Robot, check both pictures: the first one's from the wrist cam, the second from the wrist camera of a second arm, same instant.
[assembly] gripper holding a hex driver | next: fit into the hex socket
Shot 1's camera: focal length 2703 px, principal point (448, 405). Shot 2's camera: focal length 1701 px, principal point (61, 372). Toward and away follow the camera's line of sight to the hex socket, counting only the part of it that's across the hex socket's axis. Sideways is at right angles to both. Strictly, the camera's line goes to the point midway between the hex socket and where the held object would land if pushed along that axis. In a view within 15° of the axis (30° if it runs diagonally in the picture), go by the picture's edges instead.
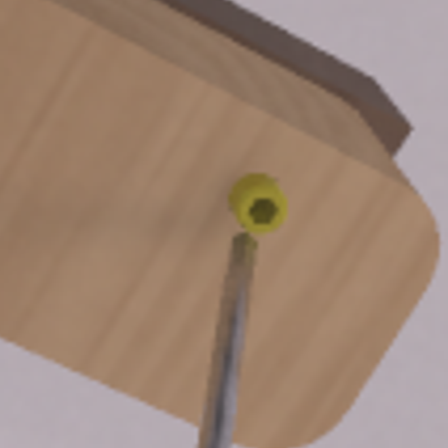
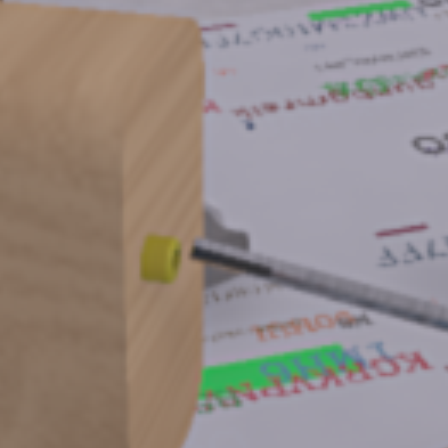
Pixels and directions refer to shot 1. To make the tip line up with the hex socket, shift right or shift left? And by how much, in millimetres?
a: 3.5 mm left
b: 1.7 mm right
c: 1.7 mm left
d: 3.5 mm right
d

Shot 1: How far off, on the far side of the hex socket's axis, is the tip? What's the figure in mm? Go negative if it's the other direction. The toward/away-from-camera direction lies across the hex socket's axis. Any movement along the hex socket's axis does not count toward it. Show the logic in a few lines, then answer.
Shot 1: tip at (243, 244), hex socket at (263, 210)
Shot 2: tip at (191, 248), hex socket at (176, 261)
Let g be the gap along the axis, d the offset away from shot 1's camera, and s the offset to the right in shot 1
s ≈ -3.5 mm
In shot 1 it looks 1.9 mm out along the axis: 0.44 g + 0.9 d + 0.01 s = 1.9
In shot 2 it looks 1.6 mm out along the axis: 0.97 g - 0.24 s = 1.6
Solving: g = 0.8 mm, d = 1.8 mm
Answer: +1.8

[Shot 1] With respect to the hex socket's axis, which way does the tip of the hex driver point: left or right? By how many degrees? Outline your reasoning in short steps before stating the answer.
Tip at (243, 244)
30 mm back along its center line: (226, 365)
If it were straight, that would be at (314, 365)
The difference has a component of 75.3 px left
At about 10.45 px/mm, that's 75.3 / 10.45 = 7.2 mm
Its back end leans asin(7.2 / 30) = 14° that way, so its tip points right
Answer: Right, 14°

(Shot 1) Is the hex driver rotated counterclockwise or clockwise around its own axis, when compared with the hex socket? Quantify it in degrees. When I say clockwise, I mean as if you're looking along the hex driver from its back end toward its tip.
Can't tell exactly from this view: somewhere between 7° counterclockwise and 41° counterclockwise. I'd look again from closer, or from another side.

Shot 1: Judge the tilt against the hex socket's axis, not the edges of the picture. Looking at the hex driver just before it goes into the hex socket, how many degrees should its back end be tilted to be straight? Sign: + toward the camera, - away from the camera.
-8°

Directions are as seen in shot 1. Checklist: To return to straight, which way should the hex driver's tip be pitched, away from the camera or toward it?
The tip should be pitched 8° toward the camera.
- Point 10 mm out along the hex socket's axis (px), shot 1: (285, 247)
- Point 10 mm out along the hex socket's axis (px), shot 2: (257, 272)
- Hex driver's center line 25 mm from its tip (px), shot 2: (390, 303)
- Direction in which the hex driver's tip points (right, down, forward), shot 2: [-0.96, -0.27, 0.05]
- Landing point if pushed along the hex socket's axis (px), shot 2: (185, 247)
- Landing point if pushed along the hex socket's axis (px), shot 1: (242, 241)

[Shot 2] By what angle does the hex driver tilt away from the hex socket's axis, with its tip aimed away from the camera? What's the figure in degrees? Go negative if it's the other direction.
-14

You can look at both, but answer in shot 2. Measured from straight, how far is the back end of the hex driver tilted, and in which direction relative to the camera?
14°, away from the camera
